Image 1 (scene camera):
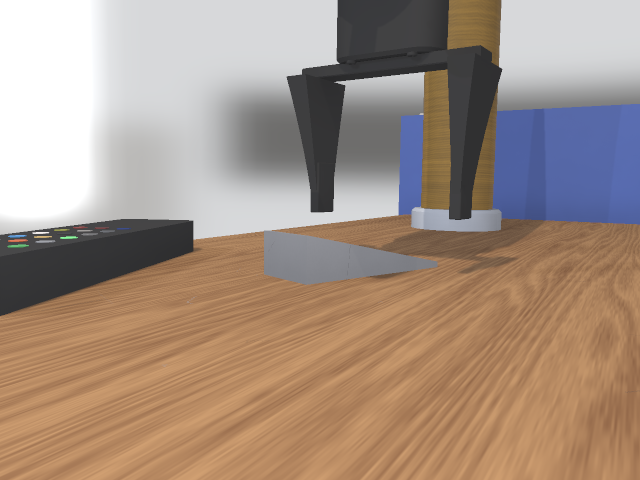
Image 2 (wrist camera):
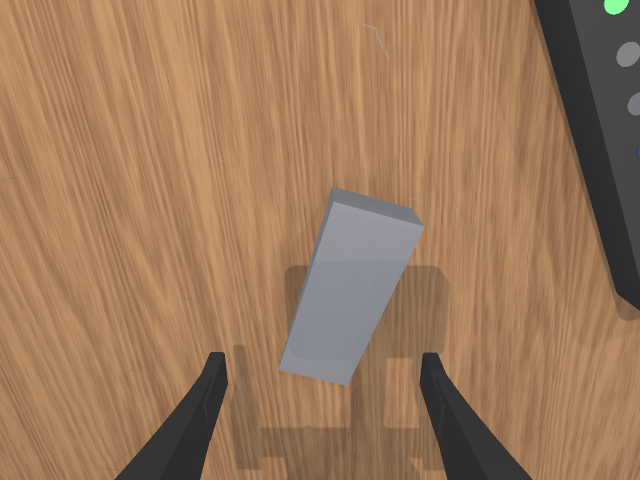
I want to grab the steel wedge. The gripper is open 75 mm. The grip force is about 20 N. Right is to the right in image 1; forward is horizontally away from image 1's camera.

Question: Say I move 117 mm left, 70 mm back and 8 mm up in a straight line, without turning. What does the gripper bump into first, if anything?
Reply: Nothing
